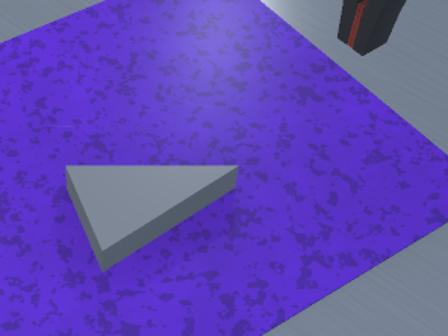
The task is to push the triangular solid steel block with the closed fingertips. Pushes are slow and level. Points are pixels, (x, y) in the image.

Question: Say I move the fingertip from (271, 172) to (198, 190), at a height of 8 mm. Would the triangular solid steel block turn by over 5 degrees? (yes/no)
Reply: no
